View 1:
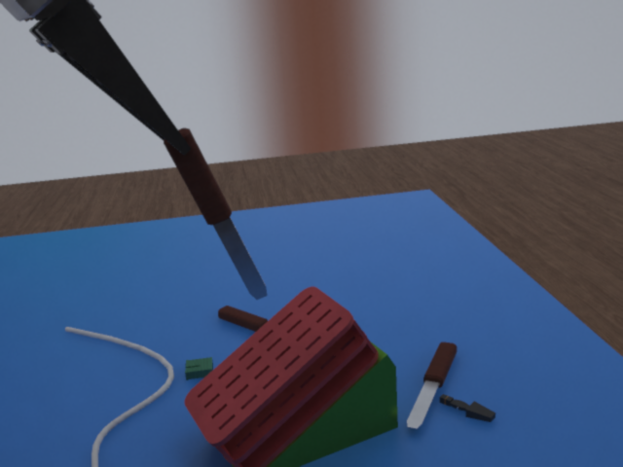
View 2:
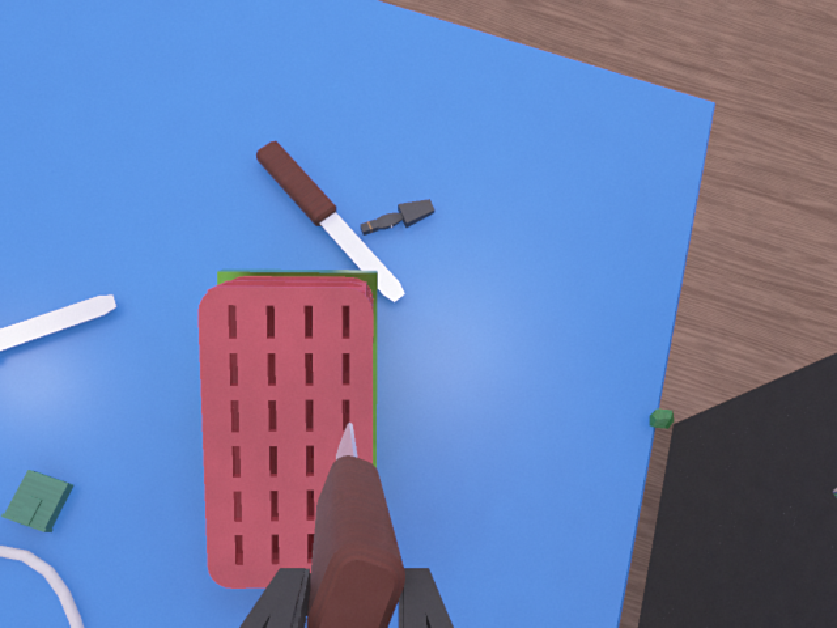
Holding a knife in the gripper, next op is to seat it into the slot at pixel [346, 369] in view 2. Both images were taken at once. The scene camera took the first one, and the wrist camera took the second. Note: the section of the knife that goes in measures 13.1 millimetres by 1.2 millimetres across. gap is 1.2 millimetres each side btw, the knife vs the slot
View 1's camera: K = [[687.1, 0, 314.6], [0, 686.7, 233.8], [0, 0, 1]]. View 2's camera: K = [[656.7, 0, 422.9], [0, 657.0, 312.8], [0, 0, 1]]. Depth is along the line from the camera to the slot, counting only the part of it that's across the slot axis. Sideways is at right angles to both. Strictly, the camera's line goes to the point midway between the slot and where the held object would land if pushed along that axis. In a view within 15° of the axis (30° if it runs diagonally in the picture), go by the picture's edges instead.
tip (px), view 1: (262, 297)
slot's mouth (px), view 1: (313, 343)
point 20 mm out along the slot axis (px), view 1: (300, 326)
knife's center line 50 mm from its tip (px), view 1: (234, 245)
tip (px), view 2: (343, 435)
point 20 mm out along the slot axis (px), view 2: (344, 380)
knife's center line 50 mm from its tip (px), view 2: (346, 468)
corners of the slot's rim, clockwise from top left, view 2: (342, 353), (349, 353), (349, 385), (342, 385)
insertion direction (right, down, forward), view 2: [-0.07, -0.16, 0.98]
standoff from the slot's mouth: 64.5 mm
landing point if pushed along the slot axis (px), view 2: (350, 389)
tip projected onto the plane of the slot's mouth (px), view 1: (305, 352)

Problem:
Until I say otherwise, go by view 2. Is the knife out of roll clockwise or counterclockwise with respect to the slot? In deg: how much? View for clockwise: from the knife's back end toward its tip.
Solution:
clockwise, 22°

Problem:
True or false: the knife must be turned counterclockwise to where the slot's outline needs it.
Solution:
True

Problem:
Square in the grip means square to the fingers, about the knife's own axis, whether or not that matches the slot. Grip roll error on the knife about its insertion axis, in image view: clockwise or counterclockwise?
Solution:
clockwise

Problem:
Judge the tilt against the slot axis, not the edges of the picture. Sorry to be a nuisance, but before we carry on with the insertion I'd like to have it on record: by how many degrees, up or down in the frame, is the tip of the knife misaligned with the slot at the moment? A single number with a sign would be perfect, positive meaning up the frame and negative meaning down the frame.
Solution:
-8°

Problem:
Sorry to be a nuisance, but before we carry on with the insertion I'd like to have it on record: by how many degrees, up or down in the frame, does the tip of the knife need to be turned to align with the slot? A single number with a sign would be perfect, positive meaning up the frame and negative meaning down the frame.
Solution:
+8°

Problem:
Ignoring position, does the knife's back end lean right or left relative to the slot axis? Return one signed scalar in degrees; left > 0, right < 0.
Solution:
-4

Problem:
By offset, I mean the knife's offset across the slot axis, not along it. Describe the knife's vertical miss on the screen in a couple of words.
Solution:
Too far down

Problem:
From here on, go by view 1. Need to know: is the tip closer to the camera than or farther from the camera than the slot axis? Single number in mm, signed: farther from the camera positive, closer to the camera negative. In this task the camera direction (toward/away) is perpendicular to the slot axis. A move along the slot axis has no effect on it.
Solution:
-2.8

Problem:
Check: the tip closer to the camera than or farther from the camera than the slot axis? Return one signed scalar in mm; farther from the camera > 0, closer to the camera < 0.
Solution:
-2.8
